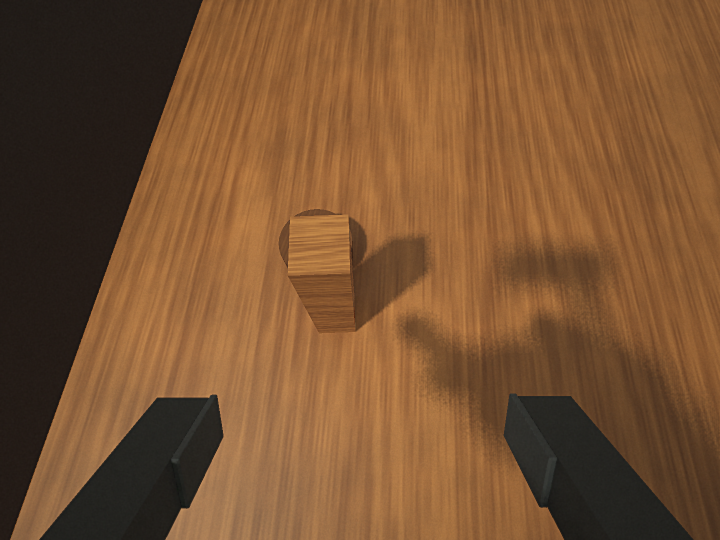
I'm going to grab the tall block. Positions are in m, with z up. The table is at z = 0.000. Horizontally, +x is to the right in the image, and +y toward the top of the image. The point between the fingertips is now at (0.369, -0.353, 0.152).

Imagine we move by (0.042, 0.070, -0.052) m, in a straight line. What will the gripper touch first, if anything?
The tall block

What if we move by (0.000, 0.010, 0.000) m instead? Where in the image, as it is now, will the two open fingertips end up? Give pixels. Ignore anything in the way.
(226, 373) and (499, 371)

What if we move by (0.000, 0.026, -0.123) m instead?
(304, 367) and (422, 366)
